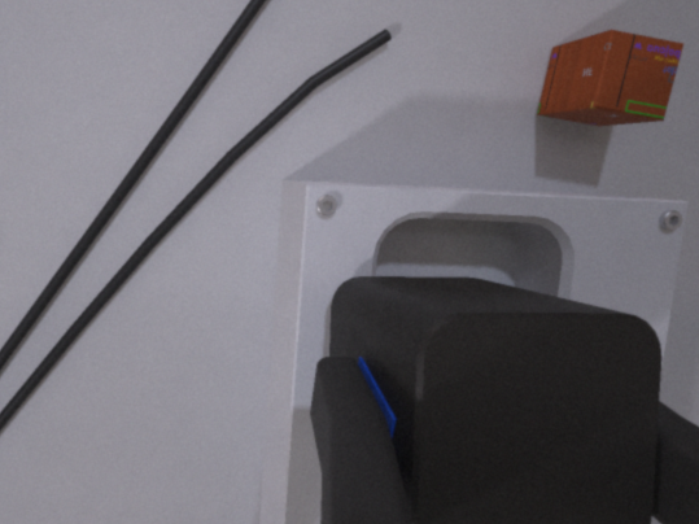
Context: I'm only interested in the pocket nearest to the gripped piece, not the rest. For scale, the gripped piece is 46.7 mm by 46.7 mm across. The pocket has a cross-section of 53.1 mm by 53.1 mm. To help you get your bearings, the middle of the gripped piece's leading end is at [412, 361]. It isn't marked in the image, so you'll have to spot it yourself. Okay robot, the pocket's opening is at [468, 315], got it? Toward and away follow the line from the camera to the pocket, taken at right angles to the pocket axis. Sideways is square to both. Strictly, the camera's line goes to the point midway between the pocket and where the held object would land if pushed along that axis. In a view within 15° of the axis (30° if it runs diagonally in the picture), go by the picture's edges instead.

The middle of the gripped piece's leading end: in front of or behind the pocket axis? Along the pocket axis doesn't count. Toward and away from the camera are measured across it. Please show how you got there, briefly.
Leading end at [412, 361], pocket at [468, 315]
Gap along the axis ≈ 5.1 mm
Pushed straight in, it lands at [404, 355]
Its miss has a component of 29.7 px toward the viewer
Scale that way ≈ 3.37 px/mm
Offset = 29.7 / 3.37 = 8.8 mm
Answer: In front

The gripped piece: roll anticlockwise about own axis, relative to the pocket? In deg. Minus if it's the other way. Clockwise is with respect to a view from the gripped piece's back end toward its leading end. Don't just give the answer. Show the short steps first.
Across its leading end, its midline runs from [409, 442] to [415, 279]
Matched to the pocket, that would run from [407, 442] to [417, 279]
So it's rolled about 1° anticlockwise
Answer: 1

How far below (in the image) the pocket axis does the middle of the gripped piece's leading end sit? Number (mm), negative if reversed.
19.1

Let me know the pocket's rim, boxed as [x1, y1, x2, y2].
[367, 217, 572, 408]

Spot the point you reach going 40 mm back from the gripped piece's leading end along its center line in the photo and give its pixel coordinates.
[510, 422]

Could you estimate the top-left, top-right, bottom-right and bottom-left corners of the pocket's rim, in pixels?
[383, 217], [572, 225], [548, 408], [367, 403]
